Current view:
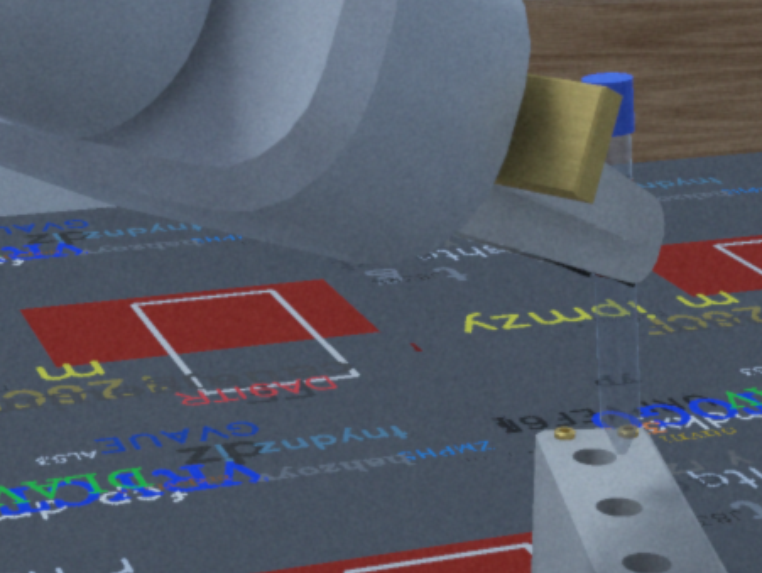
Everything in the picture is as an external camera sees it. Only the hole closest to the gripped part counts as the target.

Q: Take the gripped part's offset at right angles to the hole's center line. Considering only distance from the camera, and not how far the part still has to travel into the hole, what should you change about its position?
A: Move it closer to the camera
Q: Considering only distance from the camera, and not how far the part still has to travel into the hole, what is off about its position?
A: It is too far from the camera
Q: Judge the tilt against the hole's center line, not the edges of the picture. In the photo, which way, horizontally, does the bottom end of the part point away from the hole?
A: Right
